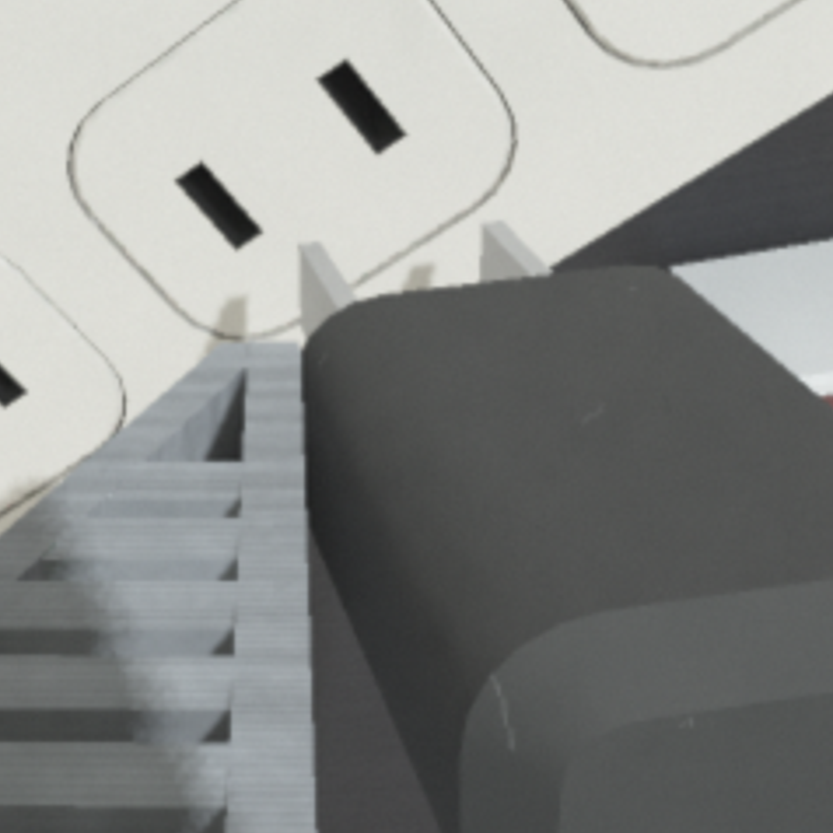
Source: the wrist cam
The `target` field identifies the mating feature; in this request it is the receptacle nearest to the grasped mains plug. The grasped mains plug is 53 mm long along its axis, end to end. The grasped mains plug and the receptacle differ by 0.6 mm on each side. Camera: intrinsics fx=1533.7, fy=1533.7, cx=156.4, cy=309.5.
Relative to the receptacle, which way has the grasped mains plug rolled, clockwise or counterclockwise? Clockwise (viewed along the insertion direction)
Clockwise

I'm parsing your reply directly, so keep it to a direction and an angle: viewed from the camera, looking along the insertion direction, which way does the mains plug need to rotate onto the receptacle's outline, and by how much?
counterclockwise 36°

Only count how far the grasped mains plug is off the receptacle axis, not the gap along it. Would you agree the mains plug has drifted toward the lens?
No

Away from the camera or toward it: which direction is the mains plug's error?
Away from the camera.

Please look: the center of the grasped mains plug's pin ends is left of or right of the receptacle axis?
Right

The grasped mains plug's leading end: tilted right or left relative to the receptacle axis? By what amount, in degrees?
11 deg left

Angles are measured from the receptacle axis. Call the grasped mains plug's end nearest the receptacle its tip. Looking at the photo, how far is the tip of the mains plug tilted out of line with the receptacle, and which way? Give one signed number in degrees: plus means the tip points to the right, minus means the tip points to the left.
-11°

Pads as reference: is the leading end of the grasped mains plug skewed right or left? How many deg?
12 deg left

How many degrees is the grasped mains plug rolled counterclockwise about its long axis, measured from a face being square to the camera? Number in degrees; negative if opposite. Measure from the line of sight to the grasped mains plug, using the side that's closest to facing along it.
-33

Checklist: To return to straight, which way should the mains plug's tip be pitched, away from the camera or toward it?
The tip should be pitched 5° toward the camera.

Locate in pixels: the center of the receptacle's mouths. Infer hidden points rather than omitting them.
(289, 158)

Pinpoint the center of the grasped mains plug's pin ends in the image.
(399, 272)

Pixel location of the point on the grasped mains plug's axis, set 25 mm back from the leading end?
(530, 448)

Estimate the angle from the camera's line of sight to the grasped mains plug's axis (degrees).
28

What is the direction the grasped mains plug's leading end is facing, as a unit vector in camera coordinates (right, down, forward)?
[-0.14, -0.40, 0.91]

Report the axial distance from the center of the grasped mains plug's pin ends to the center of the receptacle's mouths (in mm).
8.1

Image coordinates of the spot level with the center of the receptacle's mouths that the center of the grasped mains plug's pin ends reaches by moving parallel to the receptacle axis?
(389, 218)
